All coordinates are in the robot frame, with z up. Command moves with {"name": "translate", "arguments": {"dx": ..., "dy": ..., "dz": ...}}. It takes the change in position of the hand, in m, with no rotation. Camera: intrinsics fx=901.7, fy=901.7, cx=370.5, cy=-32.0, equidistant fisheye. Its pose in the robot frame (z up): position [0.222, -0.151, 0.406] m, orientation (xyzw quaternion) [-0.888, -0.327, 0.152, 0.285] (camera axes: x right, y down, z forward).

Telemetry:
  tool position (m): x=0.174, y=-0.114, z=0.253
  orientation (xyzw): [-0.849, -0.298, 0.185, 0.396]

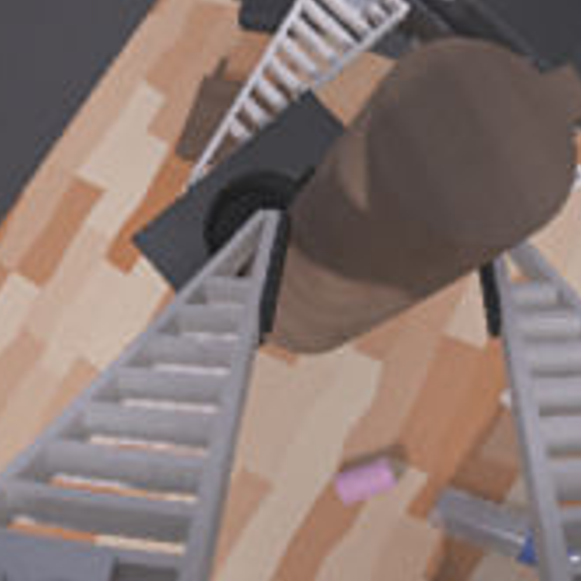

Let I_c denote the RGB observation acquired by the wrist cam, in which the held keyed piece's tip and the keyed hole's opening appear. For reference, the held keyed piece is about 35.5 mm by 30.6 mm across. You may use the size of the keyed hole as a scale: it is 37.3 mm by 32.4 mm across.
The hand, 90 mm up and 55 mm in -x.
{"name": "translate", "arguments": {"dx": -0.055, "dy": 0.000, "dz": 0.090}}
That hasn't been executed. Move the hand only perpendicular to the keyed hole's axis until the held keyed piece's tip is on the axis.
{"name": "translate", "arguments": {"dx": -0.018, "dy": 0.006, "dz": 0.006}}
